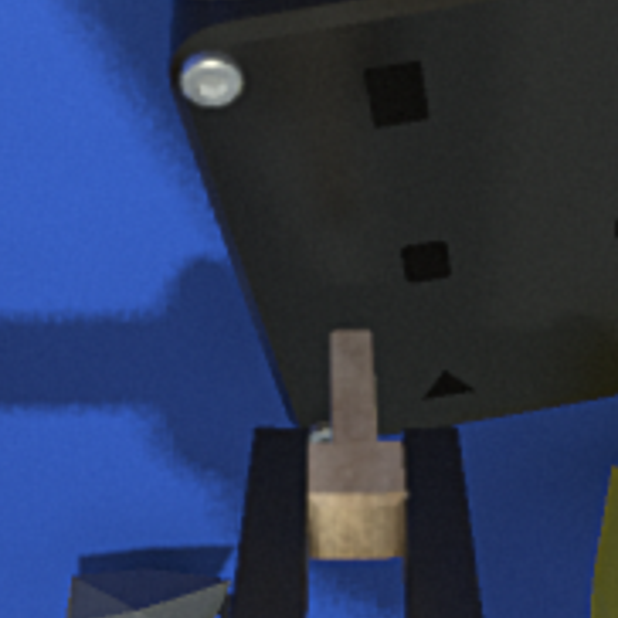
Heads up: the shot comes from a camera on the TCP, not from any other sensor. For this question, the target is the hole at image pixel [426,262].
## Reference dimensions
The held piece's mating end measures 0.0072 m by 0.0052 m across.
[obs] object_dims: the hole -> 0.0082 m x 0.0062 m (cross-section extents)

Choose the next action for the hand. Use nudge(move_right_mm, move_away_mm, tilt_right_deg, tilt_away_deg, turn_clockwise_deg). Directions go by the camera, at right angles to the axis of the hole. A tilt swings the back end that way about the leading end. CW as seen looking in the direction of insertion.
nudge(11.1, -2.0, 2, 17, -9)
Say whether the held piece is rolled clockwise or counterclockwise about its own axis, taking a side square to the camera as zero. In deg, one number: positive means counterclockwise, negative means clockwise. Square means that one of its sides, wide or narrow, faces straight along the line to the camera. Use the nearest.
-1.1
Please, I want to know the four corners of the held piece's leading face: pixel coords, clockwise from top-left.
[330, 331], [372, 331], [371, 375], [331, 376]
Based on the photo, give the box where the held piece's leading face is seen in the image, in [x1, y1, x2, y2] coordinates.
[330, 331, 372, 376]
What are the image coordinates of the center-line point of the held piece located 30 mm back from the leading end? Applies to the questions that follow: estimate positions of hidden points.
[356, 523]
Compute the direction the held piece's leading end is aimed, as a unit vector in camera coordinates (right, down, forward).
[-0.02, -0.40, 0.91]
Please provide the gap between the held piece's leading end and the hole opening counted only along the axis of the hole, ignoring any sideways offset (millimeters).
11.7 mm
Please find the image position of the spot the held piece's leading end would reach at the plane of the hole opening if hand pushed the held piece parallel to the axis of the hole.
[344, 282]
